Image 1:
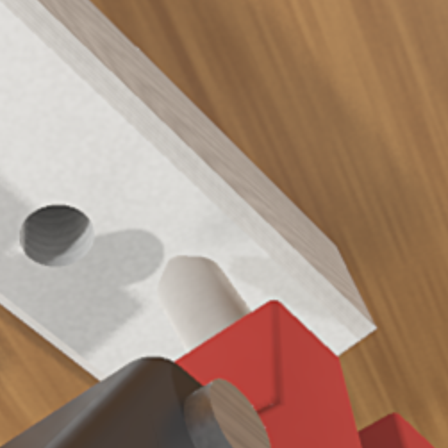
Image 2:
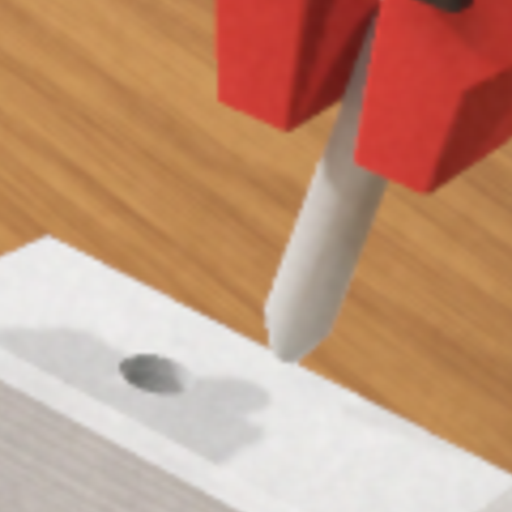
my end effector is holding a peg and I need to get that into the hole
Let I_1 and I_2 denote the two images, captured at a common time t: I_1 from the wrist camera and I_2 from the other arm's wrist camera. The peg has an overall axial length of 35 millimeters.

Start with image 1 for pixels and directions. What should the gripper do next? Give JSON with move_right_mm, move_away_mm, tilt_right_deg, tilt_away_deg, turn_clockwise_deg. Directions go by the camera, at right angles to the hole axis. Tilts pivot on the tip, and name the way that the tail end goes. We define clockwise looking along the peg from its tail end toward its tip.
{"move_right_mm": -10.9, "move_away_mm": -3.6, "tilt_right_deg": -10, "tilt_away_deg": 4, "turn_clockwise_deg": 0}
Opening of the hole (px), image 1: (56, 236)
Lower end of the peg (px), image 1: (177, 267)
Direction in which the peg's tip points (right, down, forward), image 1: [-0.25, -0.42, 0.87]
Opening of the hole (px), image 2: (157, 374)
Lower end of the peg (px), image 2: (284, 357)
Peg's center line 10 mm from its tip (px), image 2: (320, 262)
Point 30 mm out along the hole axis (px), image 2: (220, 87)
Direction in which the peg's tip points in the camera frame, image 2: [-0.32, 0.87, 0.37]
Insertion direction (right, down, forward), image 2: [-0.19, 0.84, 0.50]
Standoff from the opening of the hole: 3.7 mm
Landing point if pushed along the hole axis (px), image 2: (275, 391)
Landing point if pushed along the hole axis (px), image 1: (171, 245)
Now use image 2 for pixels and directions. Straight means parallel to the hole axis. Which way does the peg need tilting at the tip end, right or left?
Right
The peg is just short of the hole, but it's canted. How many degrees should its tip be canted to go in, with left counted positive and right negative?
-7°
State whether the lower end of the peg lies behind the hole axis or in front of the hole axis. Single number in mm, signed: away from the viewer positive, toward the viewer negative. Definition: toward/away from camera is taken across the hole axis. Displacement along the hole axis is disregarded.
2.1
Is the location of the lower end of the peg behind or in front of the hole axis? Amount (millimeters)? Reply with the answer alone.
Behind, 2.1 mm
